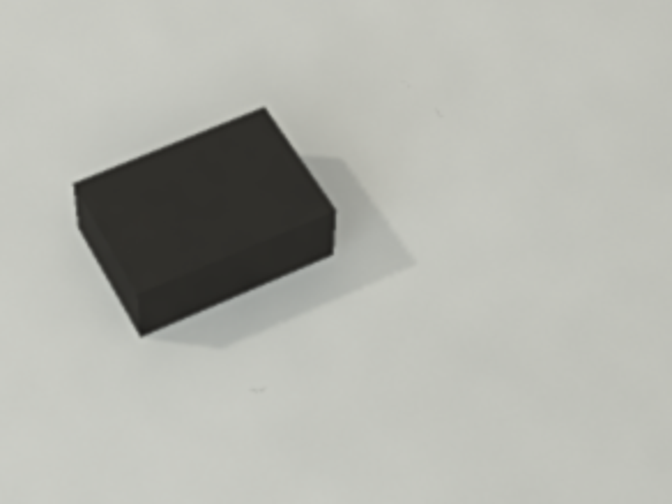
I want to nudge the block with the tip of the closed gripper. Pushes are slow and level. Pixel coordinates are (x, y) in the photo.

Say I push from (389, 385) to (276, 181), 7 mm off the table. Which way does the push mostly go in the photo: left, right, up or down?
up

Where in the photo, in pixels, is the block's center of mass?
(204, 219)

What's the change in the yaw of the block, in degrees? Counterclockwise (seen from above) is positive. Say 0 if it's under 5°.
54
